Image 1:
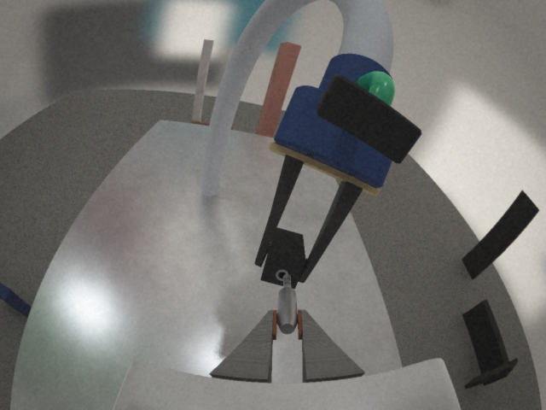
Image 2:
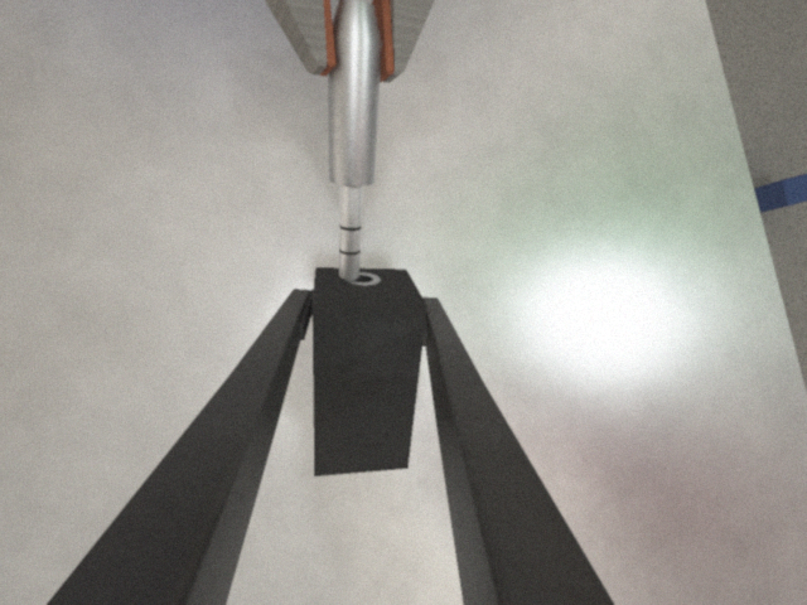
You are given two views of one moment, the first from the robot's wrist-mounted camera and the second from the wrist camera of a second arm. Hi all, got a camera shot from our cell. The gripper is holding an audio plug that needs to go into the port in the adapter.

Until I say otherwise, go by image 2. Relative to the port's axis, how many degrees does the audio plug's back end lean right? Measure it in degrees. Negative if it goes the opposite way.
-0.1
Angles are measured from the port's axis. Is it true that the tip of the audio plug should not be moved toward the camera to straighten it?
No
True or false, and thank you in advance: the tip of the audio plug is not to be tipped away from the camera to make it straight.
True
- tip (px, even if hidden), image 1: x=287, y=276
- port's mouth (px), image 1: x=282, y=275
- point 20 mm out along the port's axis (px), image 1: x=280, y=288
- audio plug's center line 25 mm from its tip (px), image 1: x=287, y=291
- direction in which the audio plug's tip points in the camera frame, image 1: [0.06, -0.15, 0.99]
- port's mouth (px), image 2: x=362, y=278
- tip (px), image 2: x=349, y=277
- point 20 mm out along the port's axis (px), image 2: x=365, y=215
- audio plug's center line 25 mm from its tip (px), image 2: x=351, y=198
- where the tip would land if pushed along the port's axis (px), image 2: x=349, y=278
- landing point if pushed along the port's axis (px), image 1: x=287, y=276
